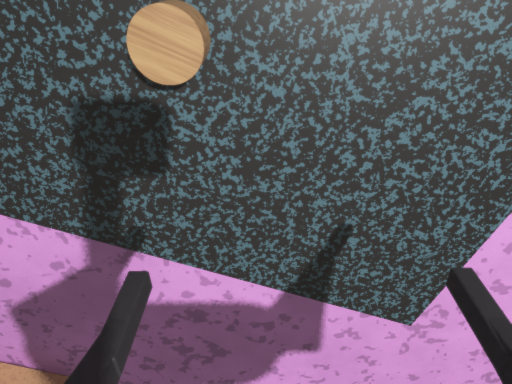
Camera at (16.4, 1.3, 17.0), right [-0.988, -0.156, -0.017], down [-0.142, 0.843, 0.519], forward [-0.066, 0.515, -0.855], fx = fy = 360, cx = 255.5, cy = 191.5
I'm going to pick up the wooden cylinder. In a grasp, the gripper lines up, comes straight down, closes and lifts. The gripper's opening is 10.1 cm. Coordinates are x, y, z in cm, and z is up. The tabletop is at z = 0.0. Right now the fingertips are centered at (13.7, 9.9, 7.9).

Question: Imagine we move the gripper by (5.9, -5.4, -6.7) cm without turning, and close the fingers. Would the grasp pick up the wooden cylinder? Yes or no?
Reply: Yes
